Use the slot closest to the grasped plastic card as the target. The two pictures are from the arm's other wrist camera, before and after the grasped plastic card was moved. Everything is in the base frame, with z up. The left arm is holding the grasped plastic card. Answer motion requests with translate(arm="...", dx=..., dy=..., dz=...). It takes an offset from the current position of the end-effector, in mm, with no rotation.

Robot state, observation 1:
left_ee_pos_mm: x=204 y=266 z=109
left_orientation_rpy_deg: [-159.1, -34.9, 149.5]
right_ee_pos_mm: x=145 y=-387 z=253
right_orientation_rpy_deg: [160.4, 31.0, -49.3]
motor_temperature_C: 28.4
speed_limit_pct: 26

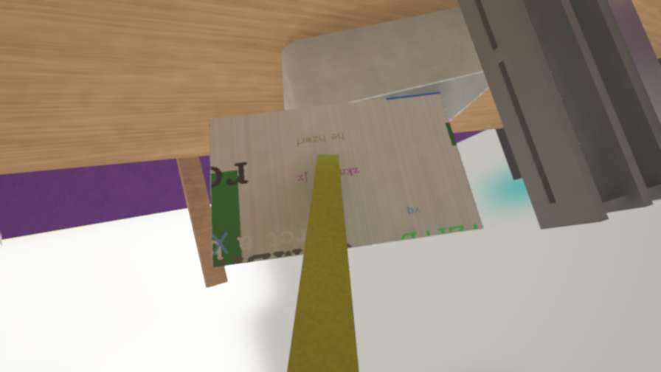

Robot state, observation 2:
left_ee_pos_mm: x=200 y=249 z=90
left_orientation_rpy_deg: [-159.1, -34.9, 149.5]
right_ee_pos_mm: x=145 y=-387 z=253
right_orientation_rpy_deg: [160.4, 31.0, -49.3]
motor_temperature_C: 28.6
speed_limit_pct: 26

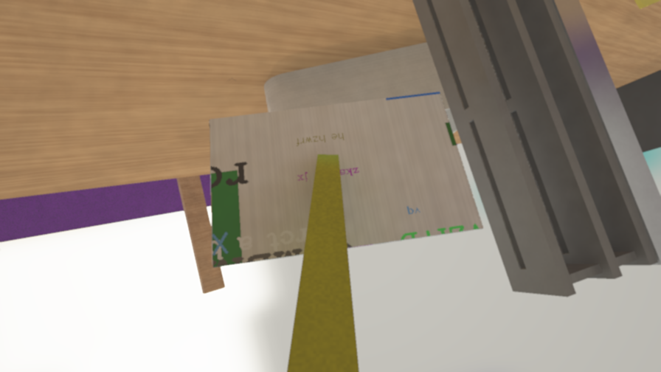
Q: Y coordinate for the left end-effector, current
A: 249
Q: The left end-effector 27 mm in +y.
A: translate(arm="left", dx=0, dy=27, dz=0)
